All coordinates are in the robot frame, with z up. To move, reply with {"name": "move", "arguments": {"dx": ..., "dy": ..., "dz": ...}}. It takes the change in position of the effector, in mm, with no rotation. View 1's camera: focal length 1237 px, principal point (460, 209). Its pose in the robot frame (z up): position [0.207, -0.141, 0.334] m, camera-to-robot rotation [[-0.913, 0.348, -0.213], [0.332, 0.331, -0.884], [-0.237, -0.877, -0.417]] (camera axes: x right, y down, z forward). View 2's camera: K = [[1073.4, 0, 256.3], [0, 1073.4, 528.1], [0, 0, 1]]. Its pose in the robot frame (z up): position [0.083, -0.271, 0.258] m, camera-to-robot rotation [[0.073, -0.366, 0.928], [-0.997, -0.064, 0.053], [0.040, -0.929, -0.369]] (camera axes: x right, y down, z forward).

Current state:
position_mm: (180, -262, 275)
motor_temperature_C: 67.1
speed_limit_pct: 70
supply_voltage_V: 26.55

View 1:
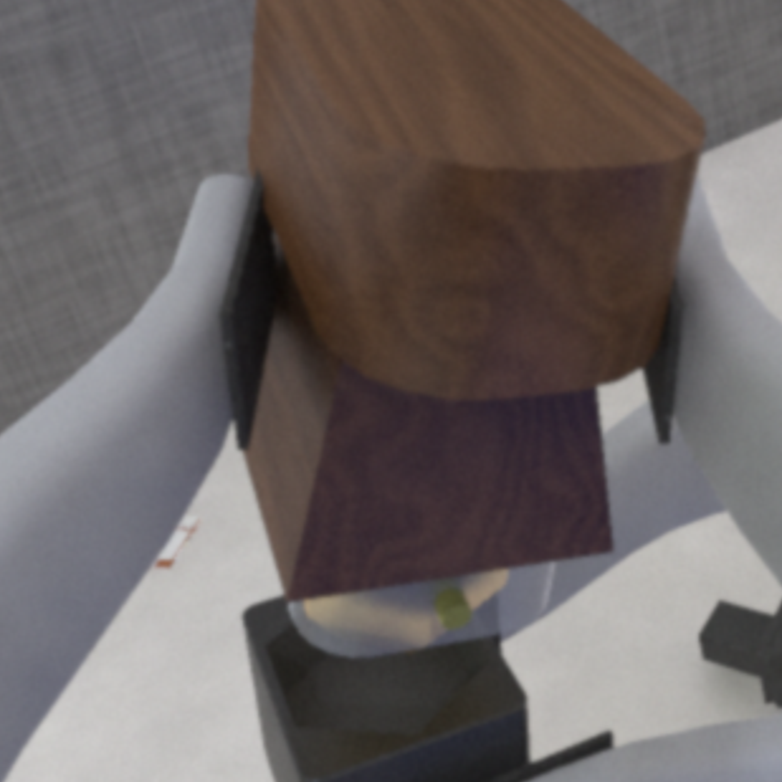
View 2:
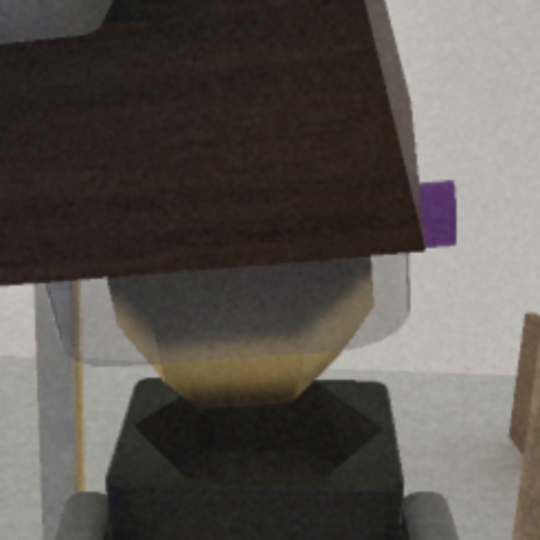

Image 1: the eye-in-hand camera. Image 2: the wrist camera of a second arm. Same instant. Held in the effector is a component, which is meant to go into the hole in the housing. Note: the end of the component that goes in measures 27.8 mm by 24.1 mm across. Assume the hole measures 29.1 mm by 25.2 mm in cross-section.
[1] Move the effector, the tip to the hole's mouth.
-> {"name": "move", "arguments": {"dx": 4, "dy": -1, "dz": -8}}

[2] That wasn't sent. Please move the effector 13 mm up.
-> {"name": "move", "arguments": {"dx": 0, "dy": 0, "dz": 13}}
